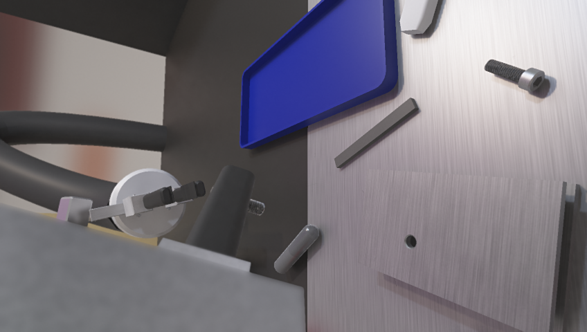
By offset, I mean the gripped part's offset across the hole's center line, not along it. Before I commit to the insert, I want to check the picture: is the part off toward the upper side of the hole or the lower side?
It's off toward the upper side in the picture.

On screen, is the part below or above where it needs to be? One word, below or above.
above

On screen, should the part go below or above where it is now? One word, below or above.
below

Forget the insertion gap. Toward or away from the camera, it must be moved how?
Toward the camera

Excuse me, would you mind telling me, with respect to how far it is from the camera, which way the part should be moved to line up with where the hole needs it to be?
Nearer the camera

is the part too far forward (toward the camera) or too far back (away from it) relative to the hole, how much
too far back, 22 mm

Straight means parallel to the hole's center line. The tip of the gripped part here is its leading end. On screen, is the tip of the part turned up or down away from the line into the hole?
down

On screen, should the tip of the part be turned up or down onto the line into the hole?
up
